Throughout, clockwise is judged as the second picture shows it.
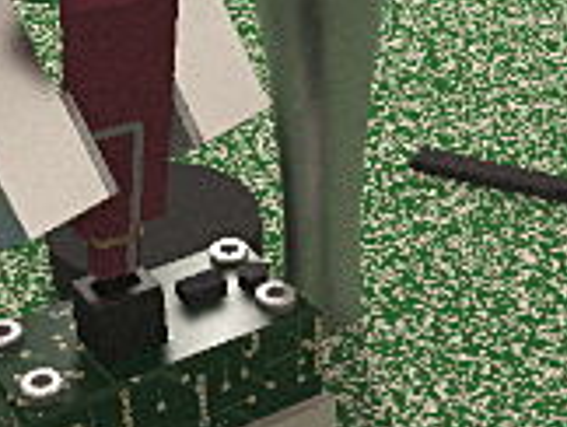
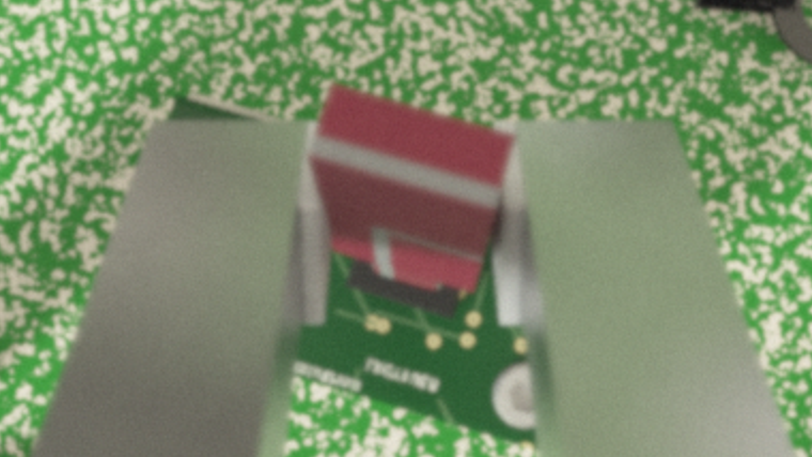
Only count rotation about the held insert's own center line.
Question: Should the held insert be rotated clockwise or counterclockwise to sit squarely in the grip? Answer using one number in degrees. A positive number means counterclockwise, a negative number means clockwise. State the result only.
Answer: 16.5

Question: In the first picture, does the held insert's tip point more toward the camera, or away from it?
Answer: Away

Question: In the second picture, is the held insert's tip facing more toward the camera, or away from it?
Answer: Away
